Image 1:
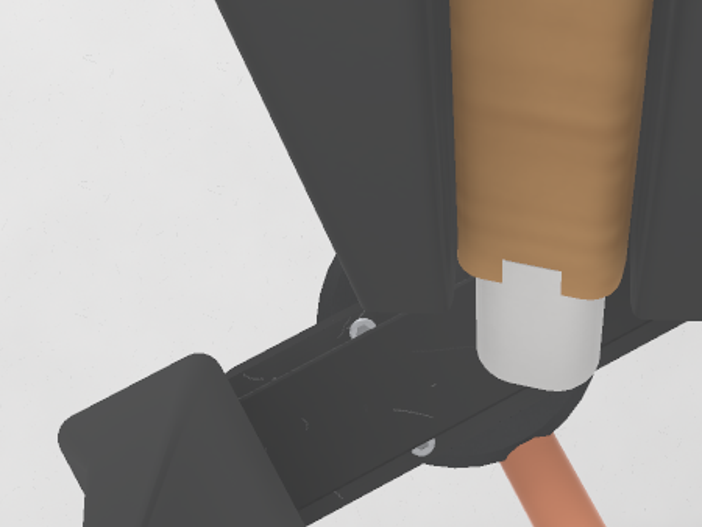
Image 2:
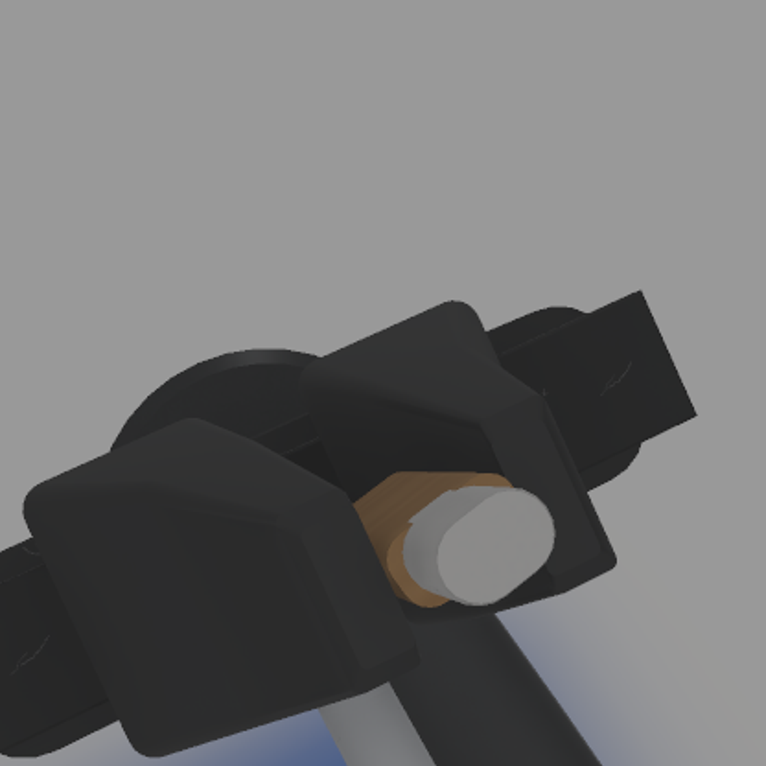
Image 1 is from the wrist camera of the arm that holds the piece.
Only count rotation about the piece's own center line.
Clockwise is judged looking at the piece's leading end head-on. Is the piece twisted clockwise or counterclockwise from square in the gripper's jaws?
counterclockwise
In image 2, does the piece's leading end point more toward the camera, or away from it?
toward
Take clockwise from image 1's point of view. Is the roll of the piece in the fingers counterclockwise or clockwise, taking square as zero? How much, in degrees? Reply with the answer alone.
12 degrees clockwise
